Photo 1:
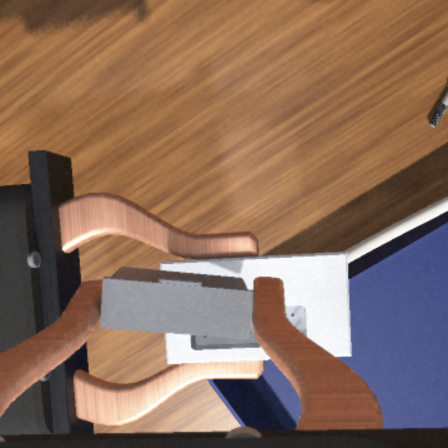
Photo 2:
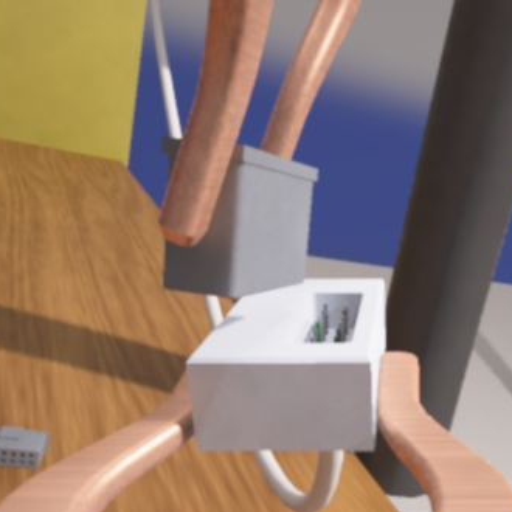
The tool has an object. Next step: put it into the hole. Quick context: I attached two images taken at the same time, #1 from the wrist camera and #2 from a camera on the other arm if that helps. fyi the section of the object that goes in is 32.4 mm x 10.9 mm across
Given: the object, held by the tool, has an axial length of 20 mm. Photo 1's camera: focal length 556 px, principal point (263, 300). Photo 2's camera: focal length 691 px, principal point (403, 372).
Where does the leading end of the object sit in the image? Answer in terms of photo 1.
(180, 292)
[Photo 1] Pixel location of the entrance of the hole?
(247, 328)
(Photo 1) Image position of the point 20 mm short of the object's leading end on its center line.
(178, 309)
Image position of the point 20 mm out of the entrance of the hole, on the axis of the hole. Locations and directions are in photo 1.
(241, 339)
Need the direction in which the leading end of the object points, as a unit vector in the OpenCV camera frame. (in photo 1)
[-0.11, -0.21, 0.97]
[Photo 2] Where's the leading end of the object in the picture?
(242, 285)
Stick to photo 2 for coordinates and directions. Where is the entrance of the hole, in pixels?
(328, 314)
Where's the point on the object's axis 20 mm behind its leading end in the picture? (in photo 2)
(251, 155)
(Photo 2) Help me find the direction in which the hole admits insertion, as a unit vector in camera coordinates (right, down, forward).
[0.01, 0.93, 0.36]
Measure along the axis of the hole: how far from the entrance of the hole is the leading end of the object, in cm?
0.97 cm
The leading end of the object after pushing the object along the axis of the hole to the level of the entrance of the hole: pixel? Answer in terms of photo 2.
(247, 343)
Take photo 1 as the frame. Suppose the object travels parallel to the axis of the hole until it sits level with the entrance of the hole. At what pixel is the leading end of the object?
(187, 289)
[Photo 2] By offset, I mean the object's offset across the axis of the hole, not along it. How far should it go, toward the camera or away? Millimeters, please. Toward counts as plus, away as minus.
-13.9 mm
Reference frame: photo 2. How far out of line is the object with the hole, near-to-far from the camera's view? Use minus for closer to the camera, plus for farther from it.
-13.9 mm
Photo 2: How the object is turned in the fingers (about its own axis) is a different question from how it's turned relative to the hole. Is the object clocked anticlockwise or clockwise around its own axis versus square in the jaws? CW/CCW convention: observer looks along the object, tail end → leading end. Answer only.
clockwise
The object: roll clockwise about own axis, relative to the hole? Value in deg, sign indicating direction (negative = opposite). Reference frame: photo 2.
9
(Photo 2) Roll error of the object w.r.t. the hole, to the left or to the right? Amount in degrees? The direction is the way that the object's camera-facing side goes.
left, 9°
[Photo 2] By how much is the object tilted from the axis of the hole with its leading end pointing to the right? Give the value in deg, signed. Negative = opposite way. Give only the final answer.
-9
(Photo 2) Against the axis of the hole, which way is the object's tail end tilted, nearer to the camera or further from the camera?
further
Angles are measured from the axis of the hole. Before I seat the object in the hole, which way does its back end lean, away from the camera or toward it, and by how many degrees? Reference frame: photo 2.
Away from the camera, by 8 degrees.
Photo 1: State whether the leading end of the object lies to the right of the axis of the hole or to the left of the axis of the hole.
left
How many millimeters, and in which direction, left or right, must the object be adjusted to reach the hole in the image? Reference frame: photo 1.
16.8 mm, right
